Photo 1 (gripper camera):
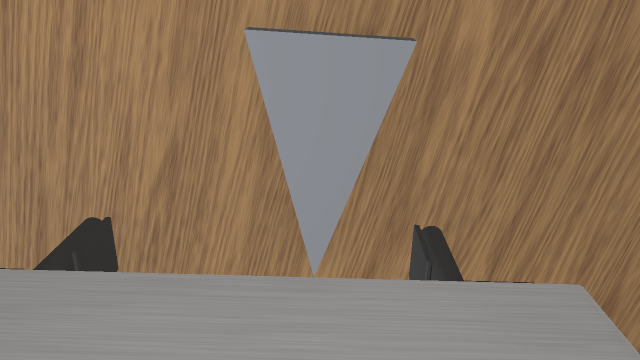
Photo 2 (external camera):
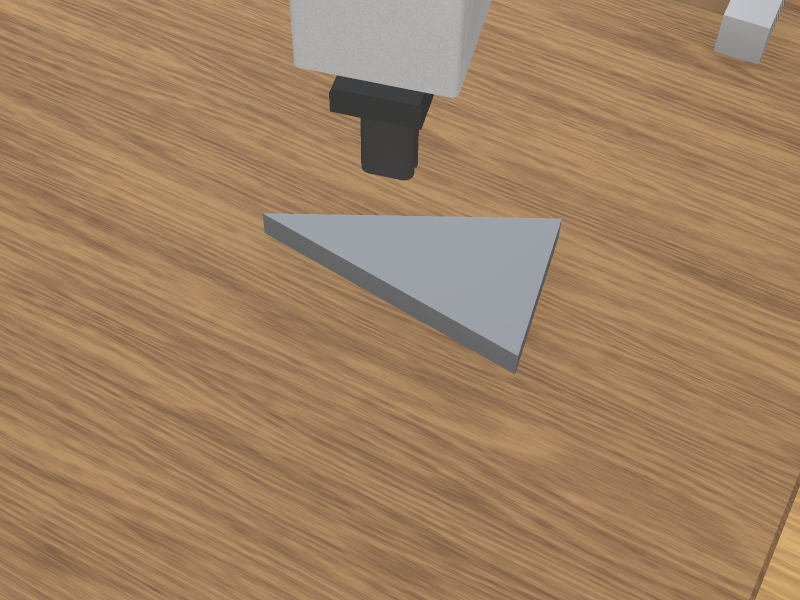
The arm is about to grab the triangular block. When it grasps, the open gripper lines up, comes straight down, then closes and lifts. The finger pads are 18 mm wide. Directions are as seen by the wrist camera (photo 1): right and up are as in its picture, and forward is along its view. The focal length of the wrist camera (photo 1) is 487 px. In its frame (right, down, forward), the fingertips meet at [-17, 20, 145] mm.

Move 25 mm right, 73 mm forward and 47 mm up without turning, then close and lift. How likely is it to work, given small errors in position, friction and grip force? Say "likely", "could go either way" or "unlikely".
likely

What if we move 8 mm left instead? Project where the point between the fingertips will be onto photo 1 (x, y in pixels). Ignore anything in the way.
[236, 247]

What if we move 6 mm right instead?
[281, 247]
